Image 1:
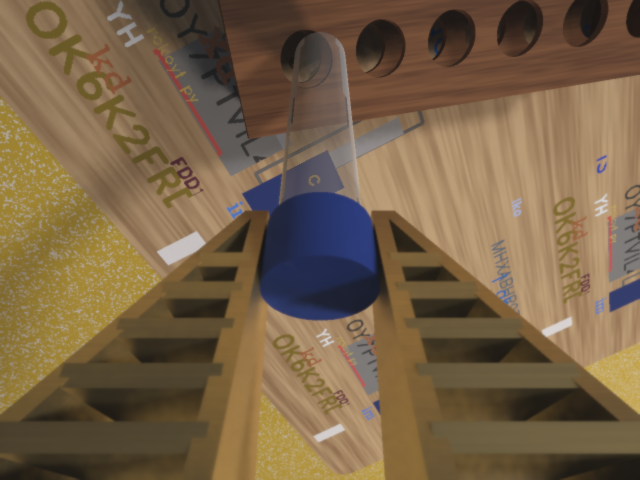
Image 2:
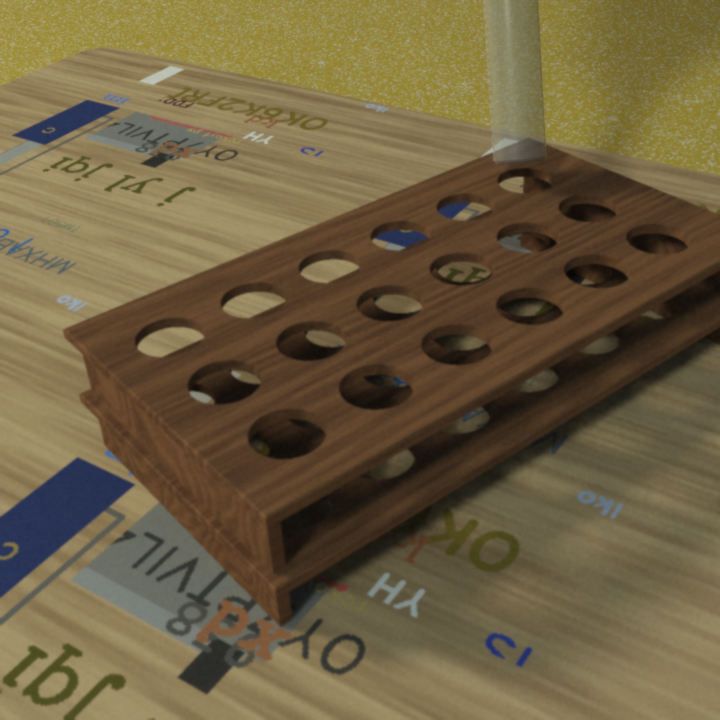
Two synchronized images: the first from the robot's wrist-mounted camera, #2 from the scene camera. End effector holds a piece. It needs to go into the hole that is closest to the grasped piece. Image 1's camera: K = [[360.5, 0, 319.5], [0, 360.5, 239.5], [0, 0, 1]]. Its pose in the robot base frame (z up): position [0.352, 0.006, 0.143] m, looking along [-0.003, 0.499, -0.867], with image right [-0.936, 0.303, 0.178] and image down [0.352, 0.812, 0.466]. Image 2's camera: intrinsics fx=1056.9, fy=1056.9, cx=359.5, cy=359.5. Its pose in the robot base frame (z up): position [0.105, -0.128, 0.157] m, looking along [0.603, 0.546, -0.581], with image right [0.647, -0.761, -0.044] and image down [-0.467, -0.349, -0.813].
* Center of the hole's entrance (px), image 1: [306, 59]
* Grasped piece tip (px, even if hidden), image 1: [320, 58]
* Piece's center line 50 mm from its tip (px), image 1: [320, 171]
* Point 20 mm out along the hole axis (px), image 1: [318, 62]
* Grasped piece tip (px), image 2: [520, 162]
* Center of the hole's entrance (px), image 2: [525, 180]
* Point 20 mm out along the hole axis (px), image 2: [529, 112]
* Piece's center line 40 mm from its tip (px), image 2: [511, 9]
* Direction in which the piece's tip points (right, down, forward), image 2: [0.09, 0.97, 0.21]
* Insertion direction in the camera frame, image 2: [0.04, 0.81, 0.58]
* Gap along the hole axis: 6.5 mm
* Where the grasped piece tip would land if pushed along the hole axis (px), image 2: [519, 183]
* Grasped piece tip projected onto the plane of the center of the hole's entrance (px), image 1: [316, 57]
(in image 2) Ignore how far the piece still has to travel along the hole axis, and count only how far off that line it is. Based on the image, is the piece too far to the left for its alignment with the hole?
Yes
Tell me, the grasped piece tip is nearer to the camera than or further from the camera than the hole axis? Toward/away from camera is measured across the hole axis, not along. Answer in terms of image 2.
Nearer
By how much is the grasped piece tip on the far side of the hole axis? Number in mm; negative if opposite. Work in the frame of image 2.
-2.2
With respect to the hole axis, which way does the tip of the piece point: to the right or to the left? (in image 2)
Right
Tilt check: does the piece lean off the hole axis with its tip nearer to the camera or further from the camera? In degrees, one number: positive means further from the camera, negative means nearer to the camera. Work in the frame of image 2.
-22.8
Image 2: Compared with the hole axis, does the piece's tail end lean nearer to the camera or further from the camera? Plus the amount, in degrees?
Further, 22.8°
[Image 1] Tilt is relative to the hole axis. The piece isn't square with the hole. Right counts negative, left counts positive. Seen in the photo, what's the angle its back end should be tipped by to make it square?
-9.6°
